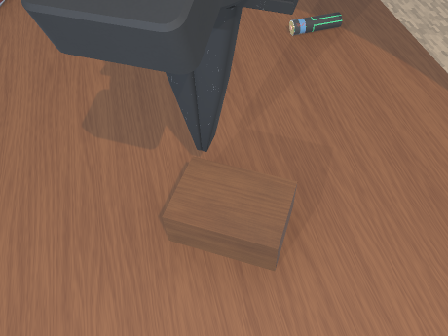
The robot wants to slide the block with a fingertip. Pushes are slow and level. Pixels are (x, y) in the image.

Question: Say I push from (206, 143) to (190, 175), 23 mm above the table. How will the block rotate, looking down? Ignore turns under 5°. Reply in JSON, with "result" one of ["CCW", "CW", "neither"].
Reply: {"result": "CCW"}

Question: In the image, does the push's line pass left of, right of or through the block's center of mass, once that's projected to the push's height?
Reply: Left of it

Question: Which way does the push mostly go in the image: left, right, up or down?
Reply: down
